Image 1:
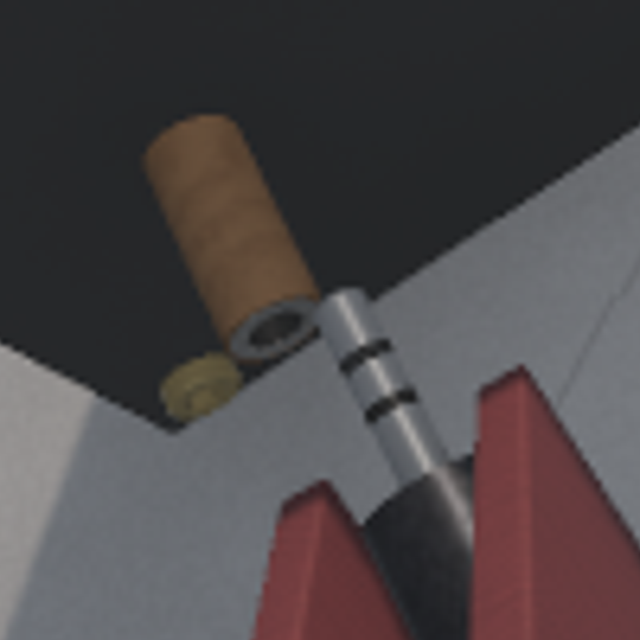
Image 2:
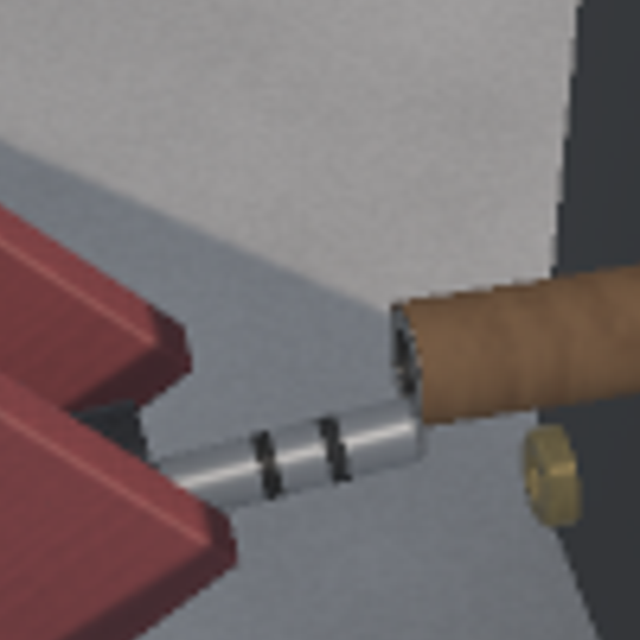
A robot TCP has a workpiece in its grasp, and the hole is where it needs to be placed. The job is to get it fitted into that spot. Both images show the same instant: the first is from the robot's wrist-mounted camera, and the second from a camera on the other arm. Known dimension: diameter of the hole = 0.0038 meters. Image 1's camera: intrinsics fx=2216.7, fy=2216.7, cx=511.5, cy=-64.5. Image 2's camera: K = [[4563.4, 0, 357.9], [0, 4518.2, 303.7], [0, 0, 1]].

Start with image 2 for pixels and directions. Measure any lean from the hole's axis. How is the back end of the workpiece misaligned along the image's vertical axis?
Tilted down

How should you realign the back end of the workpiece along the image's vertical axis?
Tilt it up

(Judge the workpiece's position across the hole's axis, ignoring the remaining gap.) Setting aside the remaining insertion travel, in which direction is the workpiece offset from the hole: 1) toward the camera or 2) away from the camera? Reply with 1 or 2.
1

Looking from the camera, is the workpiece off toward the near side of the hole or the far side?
Near side

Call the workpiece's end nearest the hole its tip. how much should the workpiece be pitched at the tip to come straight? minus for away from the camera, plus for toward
-7°

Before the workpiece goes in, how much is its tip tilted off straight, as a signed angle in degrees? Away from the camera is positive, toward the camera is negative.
-7°
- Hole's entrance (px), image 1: (275, 329)
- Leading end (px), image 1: (335, 298)
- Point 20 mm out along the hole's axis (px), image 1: (405, 605)
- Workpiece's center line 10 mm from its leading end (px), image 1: (406, 435)
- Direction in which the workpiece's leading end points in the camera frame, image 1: [-0.47, -0.77, 0.43]
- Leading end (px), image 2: (420, 427)
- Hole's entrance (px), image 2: (405, 365)
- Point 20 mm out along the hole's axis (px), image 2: (27, 423)
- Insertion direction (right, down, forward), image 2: [0.97, -0.15, 0.21]
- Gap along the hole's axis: 0.3 mm
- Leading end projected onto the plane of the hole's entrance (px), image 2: (426, 426)
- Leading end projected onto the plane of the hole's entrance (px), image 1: (333, 294)

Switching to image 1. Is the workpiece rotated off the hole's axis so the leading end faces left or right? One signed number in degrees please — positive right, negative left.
-1

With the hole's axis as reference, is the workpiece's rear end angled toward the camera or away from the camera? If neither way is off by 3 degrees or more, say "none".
Away

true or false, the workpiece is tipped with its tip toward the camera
true
